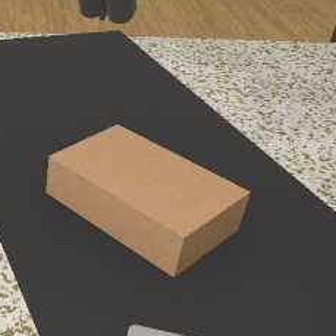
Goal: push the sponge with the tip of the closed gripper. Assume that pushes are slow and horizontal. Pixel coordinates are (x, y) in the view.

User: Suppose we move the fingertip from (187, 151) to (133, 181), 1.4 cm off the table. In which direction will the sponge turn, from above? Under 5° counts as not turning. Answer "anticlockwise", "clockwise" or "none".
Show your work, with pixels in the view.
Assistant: In the view, it goes mostly left.
The center of mass is at (142, 192).
The push's line passes above the center of mass.
Pushing left, above the center of mass, turns it counterclockwise.
Answer: anticlockwise
